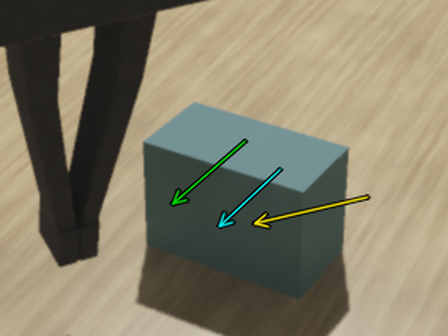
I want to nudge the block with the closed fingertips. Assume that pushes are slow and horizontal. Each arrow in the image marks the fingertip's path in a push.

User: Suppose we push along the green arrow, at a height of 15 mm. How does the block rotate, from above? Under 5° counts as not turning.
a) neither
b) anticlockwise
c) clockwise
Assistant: b
